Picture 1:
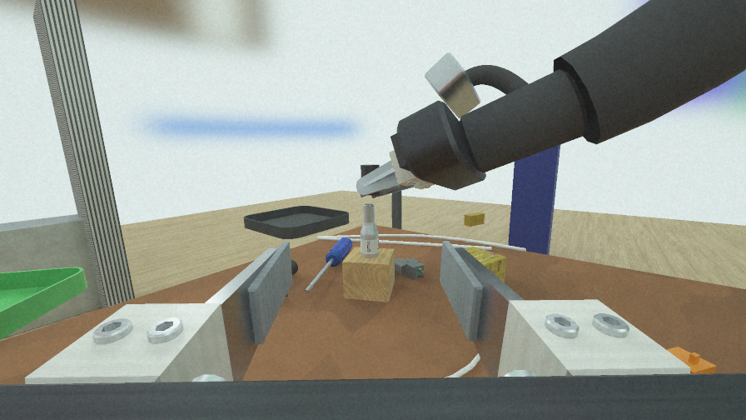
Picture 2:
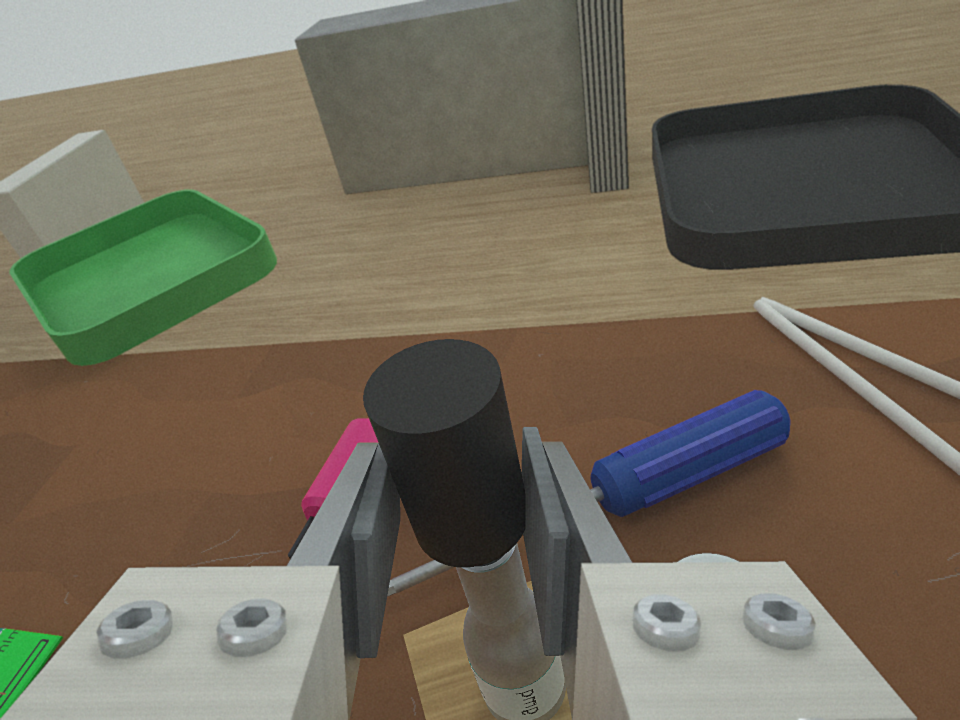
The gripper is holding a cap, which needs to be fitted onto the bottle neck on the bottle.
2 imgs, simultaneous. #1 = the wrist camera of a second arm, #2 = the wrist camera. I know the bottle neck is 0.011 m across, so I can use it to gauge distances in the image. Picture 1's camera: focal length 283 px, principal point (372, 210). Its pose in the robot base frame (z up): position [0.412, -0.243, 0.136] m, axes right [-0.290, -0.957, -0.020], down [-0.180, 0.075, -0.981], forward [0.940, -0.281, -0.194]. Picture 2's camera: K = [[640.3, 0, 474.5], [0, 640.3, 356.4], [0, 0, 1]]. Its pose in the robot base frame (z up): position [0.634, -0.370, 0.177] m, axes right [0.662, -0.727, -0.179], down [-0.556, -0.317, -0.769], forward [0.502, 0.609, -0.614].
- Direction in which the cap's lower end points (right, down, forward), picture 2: [0.18, 0.77, 0.61]
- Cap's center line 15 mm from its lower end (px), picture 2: (451, 450)
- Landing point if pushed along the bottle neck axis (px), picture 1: (370, 204)
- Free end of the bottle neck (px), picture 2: (482, 542)
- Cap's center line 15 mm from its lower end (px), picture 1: (370, 178)
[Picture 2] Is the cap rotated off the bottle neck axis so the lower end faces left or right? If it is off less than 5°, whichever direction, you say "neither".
neither
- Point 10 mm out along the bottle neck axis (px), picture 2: (471, 504)
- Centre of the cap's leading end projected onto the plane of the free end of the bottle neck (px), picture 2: (482, 555)
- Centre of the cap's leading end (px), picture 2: (471, 517)
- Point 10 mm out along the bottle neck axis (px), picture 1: (368, 194)
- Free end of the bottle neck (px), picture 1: (368, 204)
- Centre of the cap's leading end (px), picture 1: (370, 194)
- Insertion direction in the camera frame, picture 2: [0.18, 0.77, 0.61]
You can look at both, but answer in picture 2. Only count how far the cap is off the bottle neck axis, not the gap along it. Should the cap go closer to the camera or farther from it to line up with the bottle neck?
Farther
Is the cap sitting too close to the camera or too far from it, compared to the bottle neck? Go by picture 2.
Too close
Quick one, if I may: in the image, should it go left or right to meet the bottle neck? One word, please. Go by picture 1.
left
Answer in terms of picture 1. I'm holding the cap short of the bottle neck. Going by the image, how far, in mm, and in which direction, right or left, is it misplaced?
2.1 mm, right
